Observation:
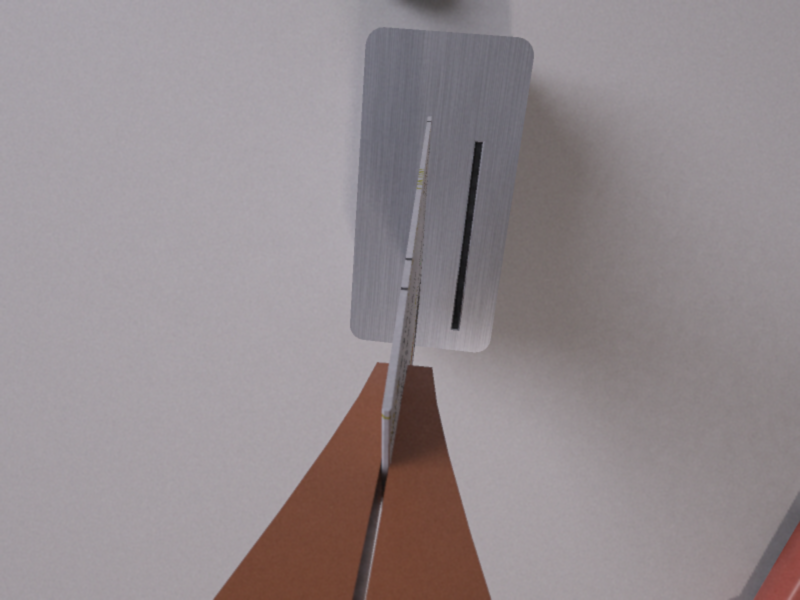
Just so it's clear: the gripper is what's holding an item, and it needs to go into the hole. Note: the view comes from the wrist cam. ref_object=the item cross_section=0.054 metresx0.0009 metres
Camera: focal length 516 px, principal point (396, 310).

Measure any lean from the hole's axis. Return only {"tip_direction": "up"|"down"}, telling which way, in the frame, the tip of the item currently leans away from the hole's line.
{"tip_direction": "up"}
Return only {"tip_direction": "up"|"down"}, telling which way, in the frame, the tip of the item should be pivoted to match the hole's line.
{"tip_direction": "down"}
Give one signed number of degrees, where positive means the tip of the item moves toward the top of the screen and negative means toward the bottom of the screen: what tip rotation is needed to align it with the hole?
-20.4
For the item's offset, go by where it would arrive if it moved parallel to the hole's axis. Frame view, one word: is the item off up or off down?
up
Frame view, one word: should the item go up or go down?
down
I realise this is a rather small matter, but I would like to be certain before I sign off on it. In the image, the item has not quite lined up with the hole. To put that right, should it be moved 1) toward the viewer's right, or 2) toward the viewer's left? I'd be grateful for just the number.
1
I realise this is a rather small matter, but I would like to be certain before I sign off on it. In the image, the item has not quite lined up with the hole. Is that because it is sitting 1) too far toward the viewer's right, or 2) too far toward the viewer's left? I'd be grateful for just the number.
2
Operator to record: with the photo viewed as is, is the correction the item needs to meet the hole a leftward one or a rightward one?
Rightward
